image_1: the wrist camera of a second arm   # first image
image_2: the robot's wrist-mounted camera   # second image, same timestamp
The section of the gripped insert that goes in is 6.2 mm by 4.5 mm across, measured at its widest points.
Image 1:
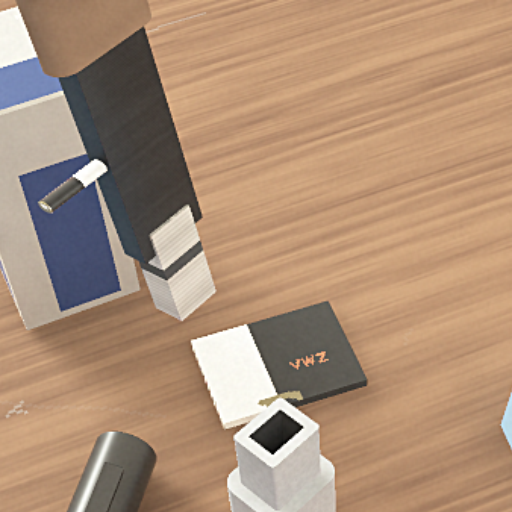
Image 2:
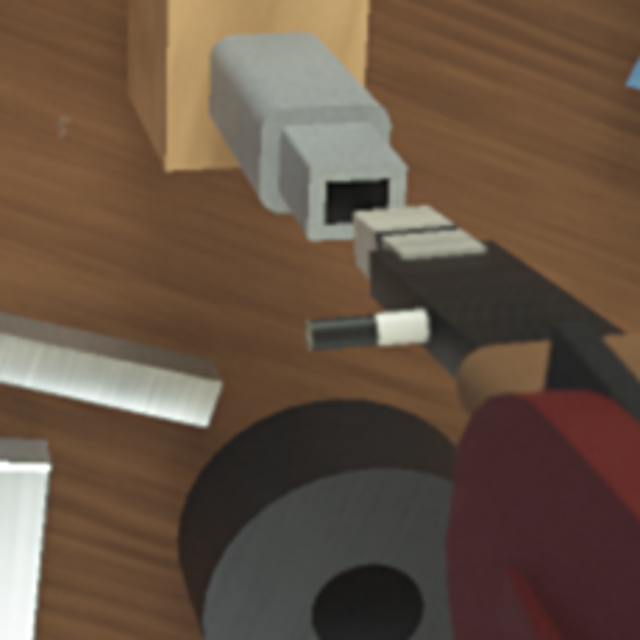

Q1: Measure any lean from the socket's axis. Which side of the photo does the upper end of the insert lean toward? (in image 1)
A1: The left.
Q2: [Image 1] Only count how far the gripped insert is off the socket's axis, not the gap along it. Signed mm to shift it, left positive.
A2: -9.3 mm
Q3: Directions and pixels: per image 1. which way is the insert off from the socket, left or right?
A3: left
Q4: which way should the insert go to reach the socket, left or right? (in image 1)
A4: right
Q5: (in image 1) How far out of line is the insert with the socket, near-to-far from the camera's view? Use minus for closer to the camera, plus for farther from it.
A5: +3.3 mm
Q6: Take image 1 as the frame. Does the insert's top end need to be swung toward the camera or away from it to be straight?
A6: The top end needs to be swung toward the camera.
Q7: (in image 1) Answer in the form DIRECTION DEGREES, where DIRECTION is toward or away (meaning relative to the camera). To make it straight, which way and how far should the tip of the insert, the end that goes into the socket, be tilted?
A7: away 7
